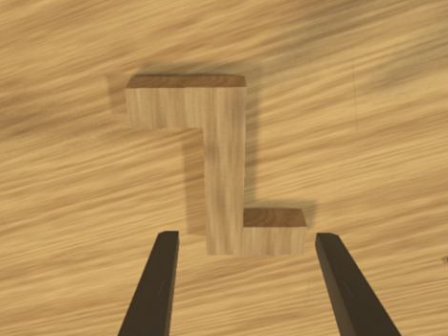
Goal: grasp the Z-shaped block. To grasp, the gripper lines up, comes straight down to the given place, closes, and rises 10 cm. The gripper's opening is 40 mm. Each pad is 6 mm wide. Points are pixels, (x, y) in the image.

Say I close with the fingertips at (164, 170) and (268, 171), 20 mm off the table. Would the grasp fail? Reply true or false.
true
